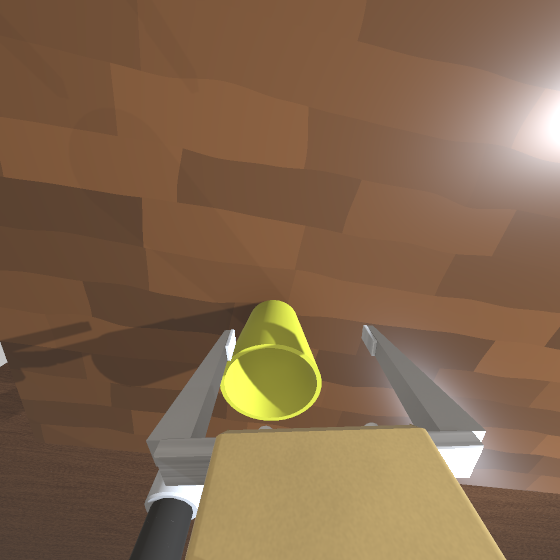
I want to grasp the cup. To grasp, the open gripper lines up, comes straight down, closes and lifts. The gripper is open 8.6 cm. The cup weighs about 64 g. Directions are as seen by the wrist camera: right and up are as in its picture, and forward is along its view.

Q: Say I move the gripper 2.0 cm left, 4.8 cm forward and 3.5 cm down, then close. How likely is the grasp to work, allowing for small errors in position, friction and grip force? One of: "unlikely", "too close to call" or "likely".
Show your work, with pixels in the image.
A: Open fingertips: (223, 361) and (319, 358)
Their height above the table: 6.0 cm
Way in: clear.
The fingers overlap it by 3.0 cm from their tips.
Width at the pads: 7.3 cm
Once gripped, the pads press on it about 5° from head-on.
Weight: about 64 g
Center of mass: (272, 345), 0.3 cm horizontally from the middle of where it's gripped
The pads can hold that.
Answer: likely

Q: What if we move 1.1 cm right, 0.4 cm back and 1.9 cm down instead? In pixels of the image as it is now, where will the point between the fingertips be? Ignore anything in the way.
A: (315, 363)

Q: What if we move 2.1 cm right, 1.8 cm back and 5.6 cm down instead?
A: (336, 434)

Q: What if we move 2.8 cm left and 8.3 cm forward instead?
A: (265, 314)

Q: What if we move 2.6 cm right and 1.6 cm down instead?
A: (337, 357)

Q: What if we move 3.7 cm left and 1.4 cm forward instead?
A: (247, 329)

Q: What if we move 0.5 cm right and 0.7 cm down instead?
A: (305, 344)

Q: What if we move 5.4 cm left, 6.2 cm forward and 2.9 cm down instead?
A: (236, 348)
